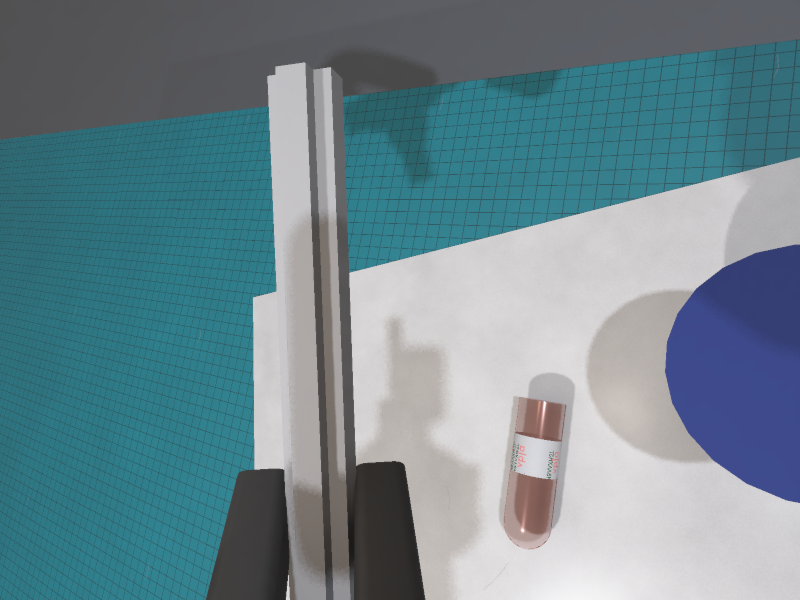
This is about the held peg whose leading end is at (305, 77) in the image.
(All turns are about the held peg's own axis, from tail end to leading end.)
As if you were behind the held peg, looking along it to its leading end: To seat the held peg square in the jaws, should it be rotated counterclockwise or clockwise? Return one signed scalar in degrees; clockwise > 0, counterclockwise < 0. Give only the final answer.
16
